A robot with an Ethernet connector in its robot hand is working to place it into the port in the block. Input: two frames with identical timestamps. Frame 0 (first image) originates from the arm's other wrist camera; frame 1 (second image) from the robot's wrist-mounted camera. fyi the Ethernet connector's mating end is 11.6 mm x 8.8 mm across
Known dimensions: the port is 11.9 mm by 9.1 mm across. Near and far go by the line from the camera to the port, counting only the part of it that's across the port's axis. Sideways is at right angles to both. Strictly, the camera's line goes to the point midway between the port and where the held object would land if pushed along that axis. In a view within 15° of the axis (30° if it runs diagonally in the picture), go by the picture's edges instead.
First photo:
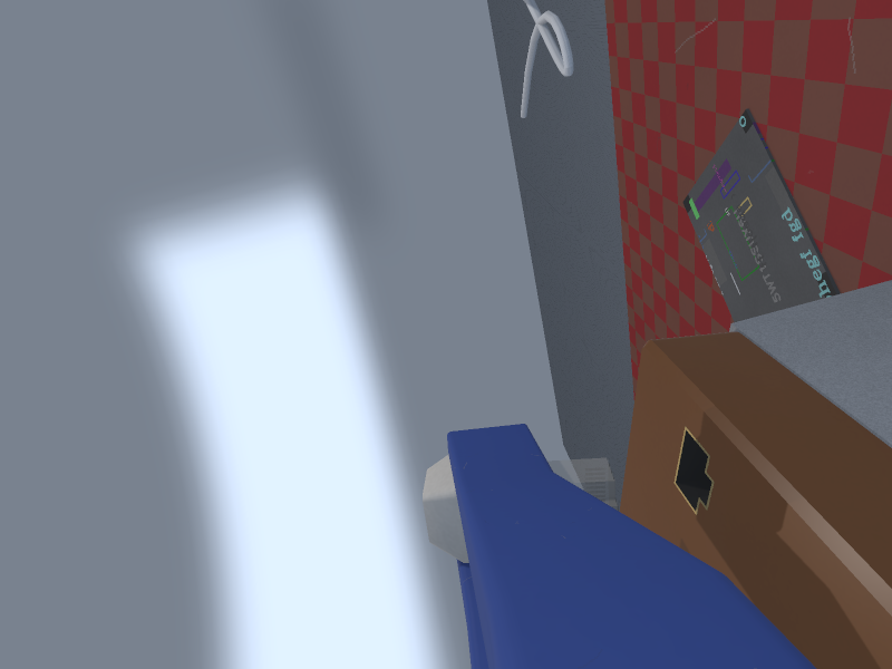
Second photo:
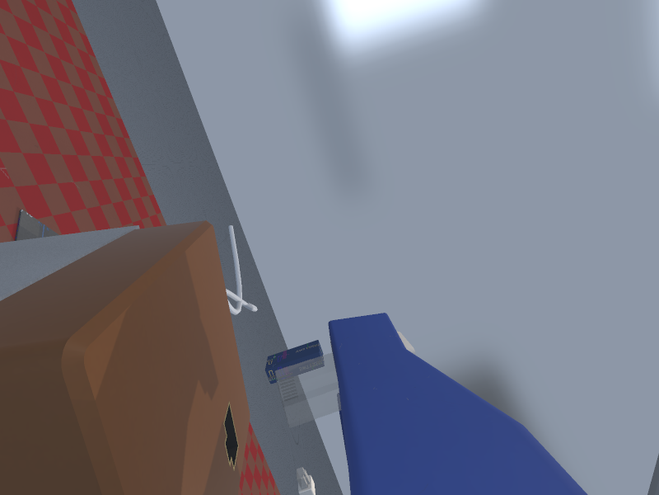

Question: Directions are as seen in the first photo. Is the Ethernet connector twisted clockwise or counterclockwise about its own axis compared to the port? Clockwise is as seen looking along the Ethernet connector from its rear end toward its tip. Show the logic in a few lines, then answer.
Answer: Across its tip, its midline runs from (611, 468) to (612, 522)
Matched to the port, that would run from (612, 471) to (611, 520)
So it's rolled about 6° counterclockwise
=> counterclockwise
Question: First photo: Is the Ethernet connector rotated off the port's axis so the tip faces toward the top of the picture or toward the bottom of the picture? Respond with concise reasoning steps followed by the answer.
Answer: Tip at (612, 496)
30 mm back along its center line: (443, 504)
If it were straight, that would be at (442, 516)
The difference has a component of 11.8 px toward the top of the picture
At about 5.95 px/mm, that's 11.8 / 5.95 = 2.0 mm
Its rear end leans asin(2.0 / 30) = 4° that way, so its tip points toward the bottom of the picture
=> down
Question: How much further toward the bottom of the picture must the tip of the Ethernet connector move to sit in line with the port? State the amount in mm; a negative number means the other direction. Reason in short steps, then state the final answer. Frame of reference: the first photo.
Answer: Tip at (612, 496), port at (691, 470)
Gap along the axis ≈ 12.4 mm
Pushed straight in, it lands at (679, 488)
Its miss has a component of 16.6 px toward the bottom of the picture
Scale that way ≈ 6.12 px/mm
Offset = 16.6 / 6.12 = 2.7 mm
=> -2.7
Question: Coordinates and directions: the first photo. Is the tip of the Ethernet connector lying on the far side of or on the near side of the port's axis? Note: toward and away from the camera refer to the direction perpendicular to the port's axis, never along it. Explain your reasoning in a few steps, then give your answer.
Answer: The first photo: tip at (612, 496), port at (691, 470)
The second photo: tip at (281, 399), port at (231, 435)
Let g be the gap along the axis, d the offset away from the first photo's camera, and s the offset downward in the first photo
s ≈ 2.7 mm
In the first photo it looks 13.6 mm out along the axis: 0.89 g + 0.45 d - 0.01 s = 13.6
In the second photo it looks -5.9 mm across the axis (down is positive): -0.99 d - 0.1 s = -5.9
Solving: g = 12.4 mm, d = 5.7 mm
=> far side
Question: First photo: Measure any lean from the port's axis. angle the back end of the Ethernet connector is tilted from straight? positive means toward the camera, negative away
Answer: -10°
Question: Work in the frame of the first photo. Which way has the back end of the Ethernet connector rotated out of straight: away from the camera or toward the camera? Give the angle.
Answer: Away from the camera, 10°
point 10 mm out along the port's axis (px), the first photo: (633, 477)
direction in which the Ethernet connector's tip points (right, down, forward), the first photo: [0.99, -0.08, -0.12]
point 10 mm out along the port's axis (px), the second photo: (274, 428)
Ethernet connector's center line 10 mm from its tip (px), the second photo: (322, 385)
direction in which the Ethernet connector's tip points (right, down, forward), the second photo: [-0.95, 0.25, -0.20]
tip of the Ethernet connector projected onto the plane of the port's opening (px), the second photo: (228, 407)
